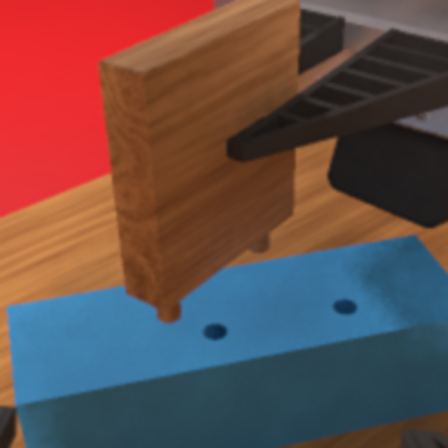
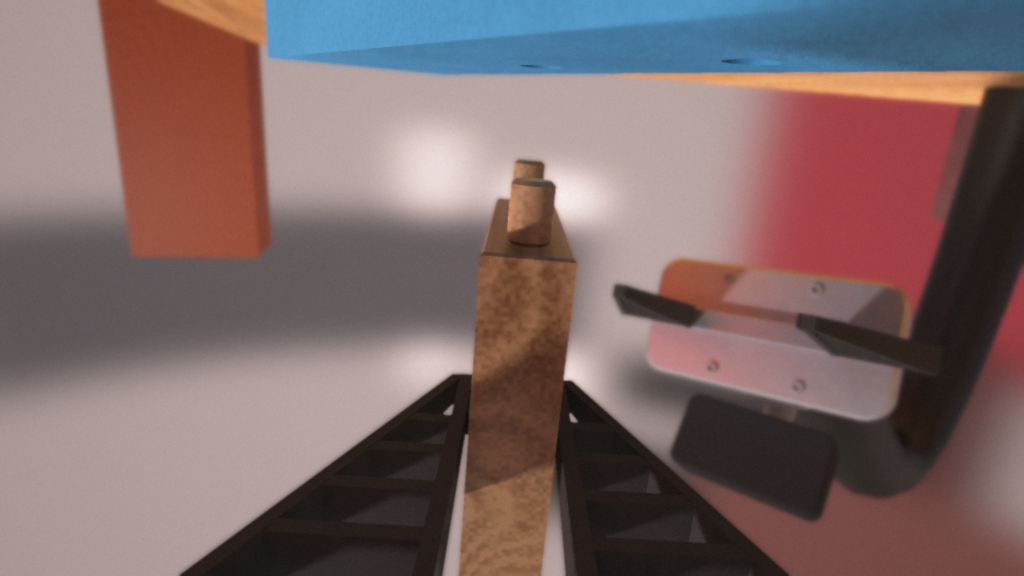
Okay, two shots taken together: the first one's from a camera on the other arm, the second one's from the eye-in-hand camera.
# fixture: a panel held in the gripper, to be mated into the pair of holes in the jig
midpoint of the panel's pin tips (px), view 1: [216, 281]
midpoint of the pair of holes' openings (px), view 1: [281, 319]
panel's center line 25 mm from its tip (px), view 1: [213, 196]
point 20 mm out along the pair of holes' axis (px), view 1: [282, 259]
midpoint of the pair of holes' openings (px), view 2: [628, 64]
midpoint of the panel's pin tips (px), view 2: [531, 168]
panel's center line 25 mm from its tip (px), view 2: [518, 312]
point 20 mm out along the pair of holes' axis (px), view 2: [611, 211]
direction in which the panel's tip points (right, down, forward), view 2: [0.08, -0.96, -0.28]
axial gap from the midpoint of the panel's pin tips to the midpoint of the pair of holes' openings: 16 mm
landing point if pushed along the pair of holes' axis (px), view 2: [539, 65]
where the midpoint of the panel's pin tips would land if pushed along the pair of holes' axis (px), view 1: [217, 327]

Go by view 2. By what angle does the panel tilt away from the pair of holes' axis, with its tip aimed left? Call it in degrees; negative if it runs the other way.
-1

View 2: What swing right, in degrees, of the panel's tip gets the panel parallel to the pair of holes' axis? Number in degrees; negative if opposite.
-1

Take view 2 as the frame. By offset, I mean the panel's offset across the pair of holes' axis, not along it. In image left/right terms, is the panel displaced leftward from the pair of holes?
Yes

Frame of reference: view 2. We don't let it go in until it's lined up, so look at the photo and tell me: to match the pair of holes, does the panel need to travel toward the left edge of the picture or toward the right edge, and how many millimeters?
Toward the right edge, 13 mm

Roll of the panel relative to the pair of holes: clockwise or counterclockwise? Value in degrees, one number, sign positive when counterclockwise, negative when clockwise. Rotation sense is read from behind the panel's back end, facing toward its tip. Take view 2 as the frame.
37

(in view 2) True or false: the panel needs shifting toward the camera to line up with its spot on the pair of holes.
True

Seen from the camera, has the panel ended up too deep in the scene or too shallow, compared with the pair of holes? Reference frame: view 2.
Too deep

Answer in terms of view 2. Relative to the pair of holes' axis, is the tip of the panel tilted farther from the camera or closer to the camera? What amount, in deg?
1° farther
